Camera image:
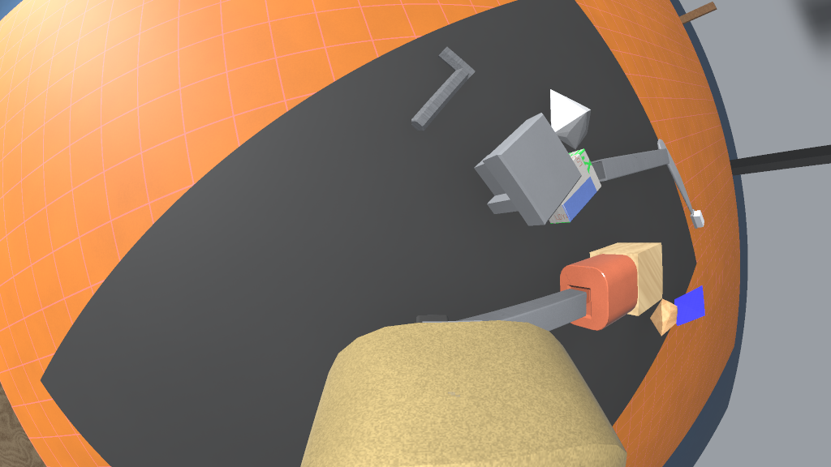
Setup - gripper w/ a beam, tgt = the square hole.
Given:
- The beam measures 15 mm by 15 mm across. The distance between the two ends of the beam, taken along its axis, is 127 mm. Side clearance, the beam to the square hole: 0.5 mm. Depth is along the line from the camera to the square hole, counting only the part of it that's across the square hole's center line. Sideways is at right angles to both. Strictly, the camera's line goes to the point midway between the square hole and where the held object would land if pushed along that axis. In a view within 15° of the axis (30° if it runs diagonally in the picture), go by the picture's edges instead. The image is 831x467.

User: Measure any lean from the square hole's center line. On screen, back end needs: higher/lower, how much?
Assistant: Lower, 2°
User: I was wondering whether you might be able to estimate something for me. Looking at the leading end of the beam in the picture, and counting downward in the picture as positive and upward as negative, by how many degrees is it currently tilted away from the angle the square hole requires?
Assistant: +2°
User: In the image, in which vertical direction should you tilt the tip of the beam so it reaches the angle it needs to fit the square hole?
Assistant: Up
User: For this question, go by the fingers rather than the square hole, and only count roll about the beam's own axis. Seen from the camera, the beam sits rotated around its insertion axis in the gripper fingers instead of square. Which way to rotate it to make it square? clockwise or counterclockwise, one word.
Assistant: clockwise
